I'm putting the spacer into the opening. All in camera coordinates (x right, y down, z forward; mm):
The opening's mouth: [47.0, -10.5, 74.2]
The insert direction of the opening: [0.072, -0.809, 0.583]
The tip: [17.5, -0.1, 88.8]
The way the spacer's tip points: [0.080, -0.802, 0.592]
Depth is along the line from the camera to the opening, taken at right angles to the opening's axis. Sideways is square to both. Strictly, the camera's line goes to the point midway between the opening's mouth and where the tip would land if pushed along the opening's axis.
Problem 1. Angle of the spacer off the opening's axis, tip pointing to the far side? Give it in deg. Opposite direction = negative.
1
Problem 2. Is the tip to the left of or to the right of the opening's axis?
left
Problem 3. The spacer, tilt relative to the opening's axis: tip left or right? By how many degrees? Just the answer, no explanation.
0°
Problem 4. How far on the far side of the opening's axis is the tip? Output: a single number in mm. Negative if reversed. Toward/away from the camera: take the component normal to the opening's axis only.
4.2
